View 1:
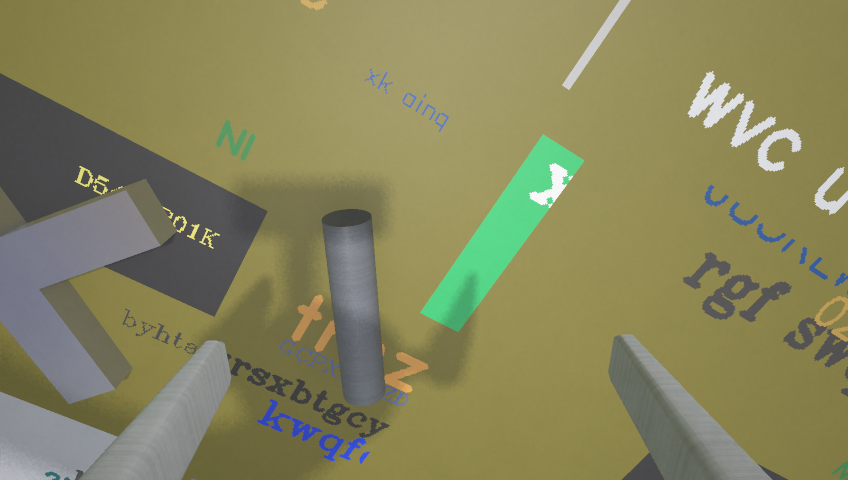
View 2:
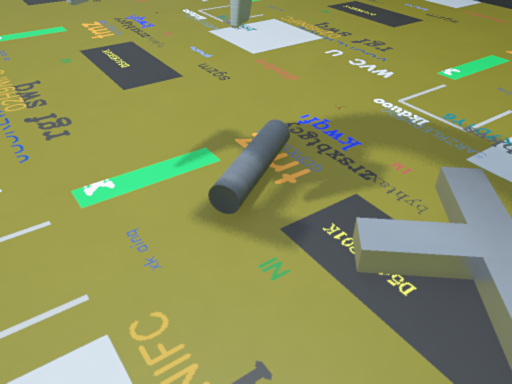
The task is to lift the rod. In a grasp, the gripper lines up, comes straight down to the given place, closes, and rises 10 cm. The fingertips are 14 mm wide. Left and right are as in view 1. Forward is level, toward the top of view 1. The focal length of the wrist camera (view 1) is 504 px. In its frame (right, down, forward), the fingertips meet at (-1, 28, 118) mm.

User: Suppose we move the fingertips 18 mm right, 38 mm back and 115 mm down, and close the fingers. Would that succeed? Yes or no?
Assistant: No

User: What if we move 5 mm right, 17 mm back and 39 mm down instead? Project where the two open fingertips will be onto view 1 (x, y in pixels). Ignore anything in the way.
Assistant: (294, 329) and (576, 325)

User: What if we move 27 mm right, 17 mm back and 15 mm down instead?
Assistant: (354, 374) and (678, 369)

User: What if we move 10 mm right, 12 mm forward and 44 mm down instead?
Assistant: (305, 237) and (598, 234)

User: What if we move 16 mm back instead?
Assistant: (238, 415) and (601, 408)

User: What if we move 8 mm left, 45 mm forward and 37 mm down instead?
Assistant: (219, 135) and (558, 131)

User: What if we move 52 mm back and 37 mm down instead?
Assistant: (288, 418) and (550, 413)

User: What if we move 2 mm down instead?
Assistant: (231, 355) and (607, 349)
